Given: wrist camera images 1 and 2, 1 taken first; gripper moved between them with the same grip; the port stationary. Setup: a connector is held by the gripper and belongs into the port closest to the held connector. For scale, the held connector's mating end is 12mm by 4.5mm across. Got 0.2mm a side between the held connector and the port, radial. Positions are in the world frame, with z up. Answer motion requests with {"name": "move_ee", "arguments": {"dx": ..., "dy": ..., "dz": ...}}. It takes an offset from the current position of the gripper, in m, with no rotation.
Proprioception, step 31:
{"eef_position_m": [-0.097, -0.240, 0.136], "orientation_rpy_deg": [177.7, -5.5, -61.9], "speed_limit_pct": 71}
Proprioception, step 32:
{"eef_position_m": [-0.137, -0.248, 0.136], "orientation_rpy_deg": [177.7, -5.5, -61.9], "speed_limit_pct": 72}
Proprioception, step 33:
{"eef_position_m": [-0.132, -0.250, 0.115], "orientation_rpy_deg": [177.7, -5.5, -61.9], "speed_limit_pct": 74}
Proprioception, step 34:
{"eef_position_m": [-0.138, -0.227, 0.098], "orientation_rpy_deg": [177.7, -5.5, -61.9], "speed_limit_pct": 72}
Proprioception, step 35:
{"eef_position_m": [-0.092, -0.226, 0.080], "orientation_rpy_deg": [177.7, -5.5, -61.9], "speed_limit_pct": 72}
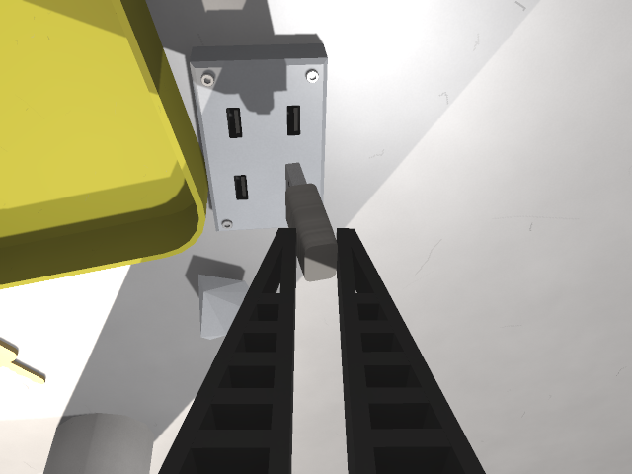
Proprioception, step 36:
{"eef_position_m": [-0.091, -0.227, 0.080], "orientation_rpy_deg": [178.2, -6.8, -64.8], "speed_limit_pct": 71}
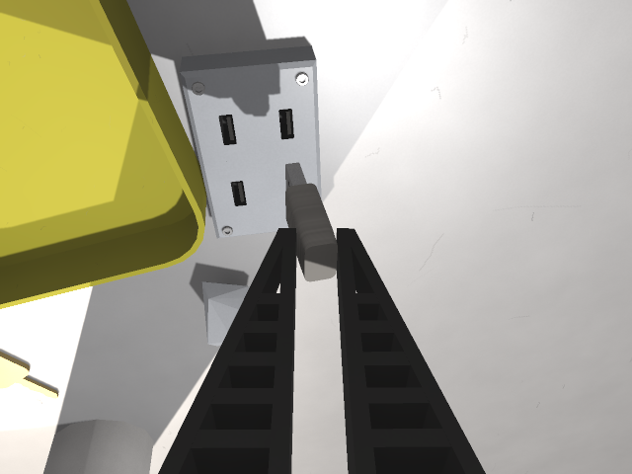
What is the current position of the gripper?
[-0.091, -0.227, 0.080]
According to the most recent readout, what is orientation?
[178.2, -6.8, -64.8]
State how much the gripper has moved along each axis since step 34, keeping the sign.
[0.047, 0.000, -0.018]
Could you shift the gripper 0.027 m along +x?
{"name": "move_ee", "arguments": {"dx": 0.027, "dy": 0.000, "dz": 0.000}}
